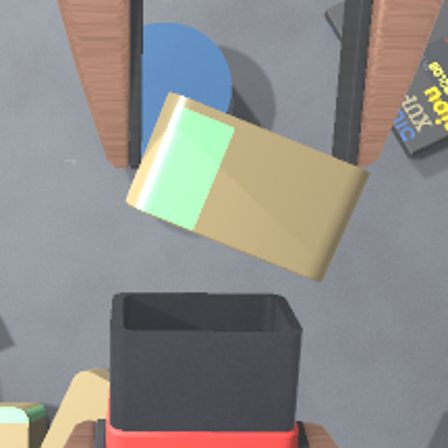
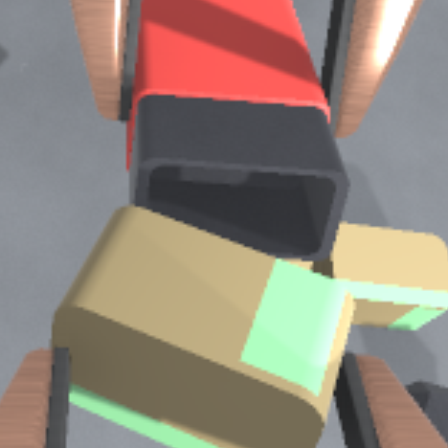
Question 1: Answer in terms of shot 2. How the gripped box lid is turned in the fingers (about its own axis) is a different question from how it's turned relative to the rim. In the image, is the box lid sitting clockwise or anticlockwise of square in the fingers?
clockwise
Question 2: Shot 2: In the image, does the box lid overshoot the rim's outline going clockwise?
Yes.
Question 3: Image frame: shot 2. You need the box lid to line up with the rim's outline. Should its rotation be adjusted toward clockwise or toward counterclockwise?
It should be adjusted toward counterclockwise.
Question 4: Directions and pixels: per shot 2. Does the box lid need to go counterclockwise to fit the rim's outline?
Yes
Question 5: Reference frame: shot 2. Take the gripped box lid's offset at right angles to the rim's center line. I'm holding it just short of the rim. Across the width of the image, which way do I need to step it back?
To the right.
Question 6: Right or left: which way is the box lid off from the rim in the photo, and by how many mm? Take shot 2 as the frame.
Left, 4.3 mm
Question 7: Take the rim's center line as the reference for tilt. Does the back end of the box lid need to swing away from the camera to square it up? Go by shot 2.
No
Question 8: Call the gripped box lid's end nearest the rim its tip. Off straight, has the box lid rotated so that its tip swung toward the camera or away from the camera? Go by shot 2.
Toward the camera
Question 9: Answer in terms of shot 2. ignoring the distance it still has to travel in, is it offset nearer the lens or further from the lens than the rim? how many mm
further from the lens, 3.8 mm
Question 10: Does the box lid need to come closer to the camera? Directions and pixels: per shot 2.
Yes.
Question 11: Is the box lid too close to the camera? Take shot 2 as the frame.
No.
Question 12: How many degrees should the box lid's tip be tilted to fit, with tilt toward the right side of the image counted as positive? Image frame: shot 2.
-22°
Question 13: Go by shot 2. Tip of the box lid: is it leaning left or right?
Right.
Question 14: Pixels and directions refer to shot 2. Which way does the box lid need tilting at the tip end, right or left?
Left
